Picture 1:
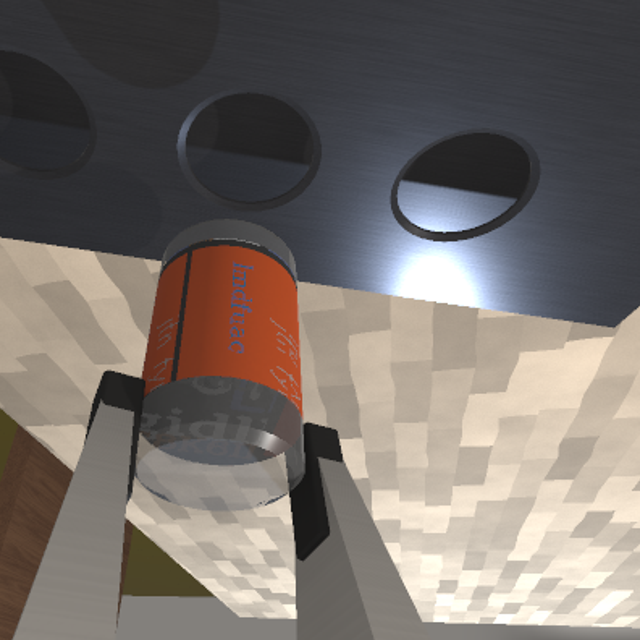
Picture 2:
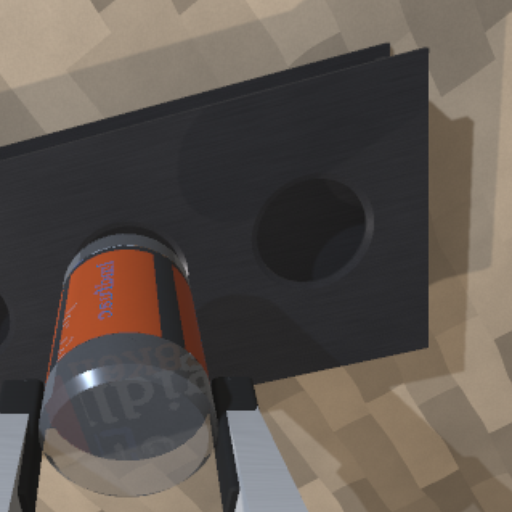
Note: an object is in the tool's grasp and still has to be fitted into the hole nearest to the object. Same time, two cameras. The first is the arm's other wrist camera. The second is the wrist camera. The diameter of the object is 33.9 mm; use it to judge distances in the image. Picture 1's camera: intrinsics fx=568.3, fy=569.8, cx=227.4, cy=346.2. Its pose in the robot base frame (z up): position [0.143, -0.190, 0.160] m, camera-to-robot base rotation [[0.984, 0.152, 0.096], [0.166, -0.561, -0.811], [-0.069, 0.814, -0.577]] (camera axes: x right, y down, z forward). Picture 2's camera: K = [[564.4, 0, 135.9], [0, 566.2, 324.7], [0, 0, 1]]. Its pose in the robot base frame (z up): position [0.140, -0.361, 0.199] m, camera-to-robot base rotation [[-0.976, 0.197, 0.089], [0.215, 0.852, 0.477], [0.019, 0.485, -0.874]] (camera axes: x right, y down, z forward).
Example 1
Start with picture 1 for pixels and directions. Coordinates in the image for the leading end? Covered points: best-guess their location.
(228, 267)

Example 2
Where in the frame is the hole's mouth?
(248, 155)

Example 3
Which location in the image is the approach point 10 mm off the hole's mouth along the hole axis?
(247, 179)

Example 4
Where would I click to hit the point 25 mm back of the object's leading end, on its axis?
(224, 343)

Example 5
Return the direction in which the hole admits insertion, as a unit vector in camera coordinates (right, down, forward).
[0.07, -0.81, 0.58]

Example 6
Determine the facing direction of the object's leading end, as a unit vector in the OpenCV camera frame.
[0.04, -0.77, 0.63]

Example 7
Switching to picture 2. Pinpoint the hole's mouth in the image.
(129, 278)

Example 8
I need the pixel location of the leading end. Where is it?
(126, 288)

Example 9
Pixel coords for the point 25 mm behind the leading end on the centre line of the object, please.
(127, 340)

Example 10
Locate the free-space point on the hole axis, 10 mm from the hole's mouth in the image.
(129, 291)

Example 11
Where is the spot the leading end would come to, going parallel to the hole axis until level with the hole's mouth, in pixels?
(126, 246)

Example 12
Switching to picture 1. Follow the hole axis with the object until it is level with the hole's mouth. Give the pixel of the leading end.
(236, 187)

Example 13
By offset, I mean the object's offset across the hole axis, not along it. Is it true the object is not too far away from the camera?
No

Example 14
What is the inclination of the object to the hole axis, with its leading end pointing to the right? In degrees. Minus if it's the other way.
-1

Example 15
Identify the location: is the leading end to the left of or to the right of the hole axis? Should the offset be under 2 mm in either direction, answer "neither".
Left

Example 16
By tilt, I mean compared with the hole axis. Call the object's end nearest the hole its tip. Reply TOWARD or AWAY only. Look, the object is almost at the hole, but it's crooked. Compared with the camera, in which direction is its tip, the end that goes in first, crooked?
AWAY
